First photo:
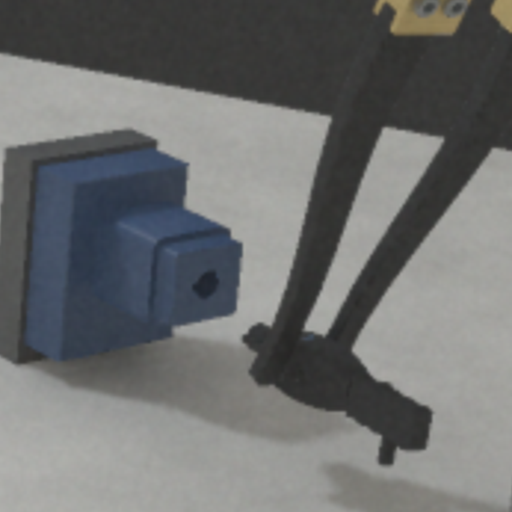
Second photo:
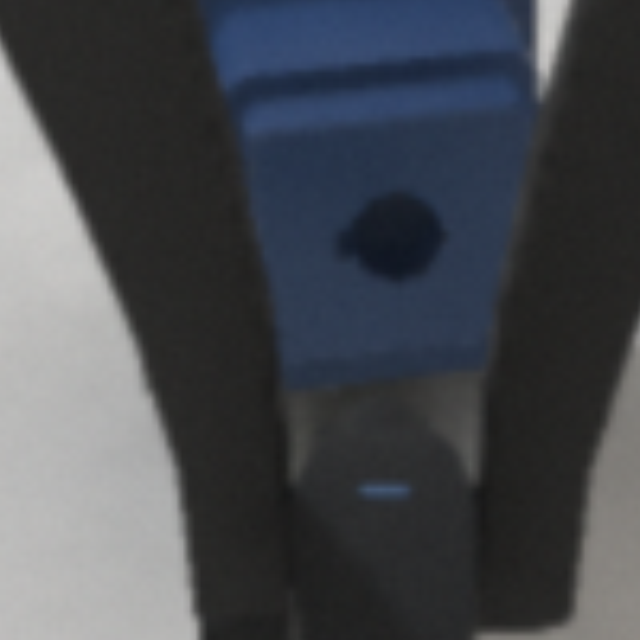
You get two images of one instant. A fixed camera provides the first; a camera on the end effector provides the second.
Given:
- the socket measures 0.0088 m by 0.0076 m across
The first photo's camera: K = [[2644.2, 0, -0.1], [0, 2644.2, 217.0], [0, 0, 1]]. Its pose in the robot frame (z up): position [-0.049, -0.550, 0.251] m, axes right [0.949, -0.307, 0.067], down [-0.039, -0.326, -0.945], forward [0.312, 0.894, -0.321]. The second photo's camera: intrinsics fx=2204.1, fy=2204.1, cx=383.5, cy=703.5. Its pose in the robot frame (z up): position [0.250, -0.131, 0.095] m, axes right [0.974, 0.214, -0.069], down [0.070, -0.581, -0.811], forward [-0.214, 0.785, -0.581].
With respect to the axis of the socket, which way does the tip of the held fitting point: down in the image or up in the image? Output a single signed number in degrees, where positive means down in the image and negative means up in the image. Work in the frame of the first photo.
-3
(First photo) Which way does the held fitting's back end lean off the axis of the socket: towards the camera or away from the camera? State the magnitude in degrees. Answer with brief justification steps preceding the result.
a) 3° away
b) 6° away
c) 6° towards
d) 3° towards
If it were straight, the held fitting would be seen about 48° from end-on
It's seen about 42° from end-on
Its back end leans 48 - 42 = 6° towards the camera, so its tip points away from the camera
Answer: c
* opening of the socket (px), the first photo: (207, 285)
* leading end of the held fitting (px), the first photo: (256, 336)
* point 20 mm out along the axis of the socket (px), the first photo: (260, 310)
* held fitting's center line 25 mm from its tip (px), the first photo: (317, 371)
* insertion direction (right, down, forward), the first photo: [-0.59, -0.30, 0.75]
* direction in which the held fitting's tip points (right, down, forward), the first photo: [-0.50, -0.30, 0.81]
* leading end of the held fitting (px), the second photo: (383, 437)
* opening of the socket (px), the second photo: (397, 238)
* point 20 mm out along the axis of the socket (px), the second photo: (427, 347)
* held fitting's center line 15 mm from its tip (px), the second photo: (383, 543)
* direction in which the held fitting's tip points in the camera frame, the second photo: [0.00, -0.58, 0.82]
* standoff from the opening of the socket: 24.0 mm
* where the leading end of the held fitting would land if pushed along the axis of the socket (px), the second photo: (353, 298)
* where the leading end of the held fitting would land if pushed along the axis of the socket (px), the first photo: (194, 305)
